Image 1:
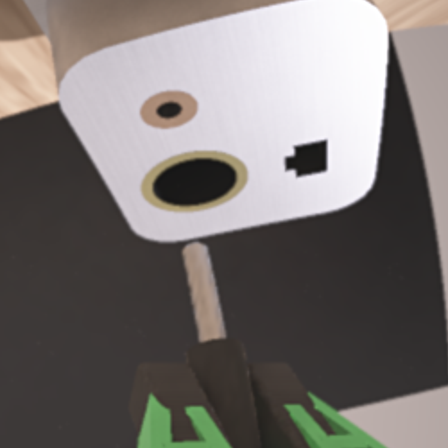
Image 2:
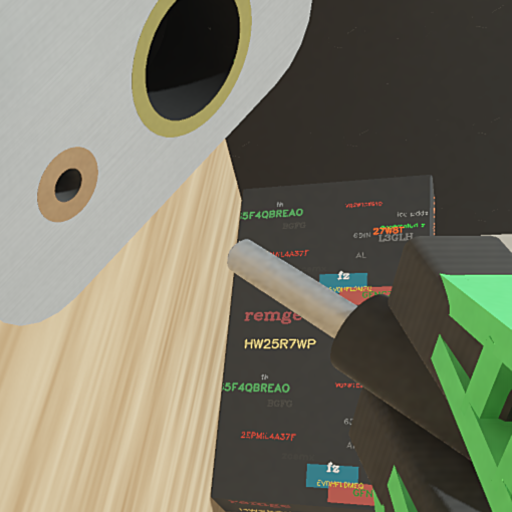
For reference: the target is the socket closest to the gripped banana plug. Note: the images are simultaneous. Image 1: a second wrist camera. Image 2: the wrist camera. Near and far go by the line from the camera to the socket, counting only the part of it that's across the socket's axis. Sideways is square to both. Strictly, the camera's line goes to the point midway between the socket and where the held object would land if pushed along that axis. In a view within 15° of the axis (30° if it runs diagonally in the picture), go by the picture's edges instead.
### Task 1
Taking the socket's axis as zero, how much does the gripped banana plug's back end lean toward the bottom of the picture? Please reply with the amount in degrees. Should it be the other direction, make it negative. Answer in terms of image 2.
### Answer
+4

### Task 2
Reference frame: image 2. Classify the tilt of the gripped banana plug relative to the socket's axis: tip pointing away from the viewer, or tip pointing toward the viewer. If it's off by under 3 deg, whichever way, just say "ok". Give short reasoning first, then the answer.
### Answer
If it were straight, the gripped banana plug would be seen about 59° from end-on
It's seen about 55° from end-on
Its back end leans 59 - 55 = 4° toward the viewer, so its tip points away from the viewer
Answer: away

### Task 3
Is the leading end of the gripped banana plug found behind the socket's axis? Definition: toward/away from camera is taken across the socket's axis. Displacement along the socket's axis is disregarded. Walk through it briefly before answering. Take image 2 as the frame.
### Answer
Image 2: tip at [236, 252], socket at [68, 185]
Image 1: tip at [194, 247], socket at [169, 110]
Let g be the gap along the axis, d the offset away from image 2's camera, and s the offset downward in image 2
s ≈ -2.5 mm
In image 2 it looks 20.6 mm out along the axis: 0.74 g + 0.67 d + 0.01 s = 20.6
In image 1 it looks -0.9 mm across the axis (right is positive): -0.89 d - 0.45 s = -0.9
Solving: g = 25.8 mm, d = 2.3 mm
Answer: yes

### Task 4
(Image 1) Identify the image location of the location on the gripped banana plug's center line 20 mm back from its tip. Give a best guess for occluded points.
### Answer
[216, 363]

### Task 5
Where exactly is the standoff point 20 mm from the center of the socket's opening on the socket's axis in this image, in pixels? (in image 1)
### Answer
[191, 205]

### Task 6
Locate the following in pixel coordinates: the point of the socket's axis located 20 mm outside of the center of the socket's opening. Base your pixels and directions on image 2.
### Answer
[178, 246]

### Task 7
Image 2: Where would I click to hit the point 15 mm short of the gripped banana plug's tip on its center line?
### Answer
[338, 317]

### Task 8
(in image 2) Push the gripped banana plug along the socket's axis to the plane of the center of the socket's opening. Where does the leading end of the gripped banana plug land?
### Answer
[87, 173]

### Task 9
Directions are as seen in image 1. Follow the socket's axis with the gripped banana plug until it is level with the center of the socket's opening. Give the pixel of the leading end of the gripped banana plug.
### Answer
[167, 122]

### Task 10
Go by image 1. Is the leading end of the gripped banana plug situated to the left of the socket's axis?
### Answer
yes

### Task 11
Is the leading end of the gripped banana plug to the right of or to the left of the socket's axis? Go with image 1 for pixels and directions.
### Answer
left
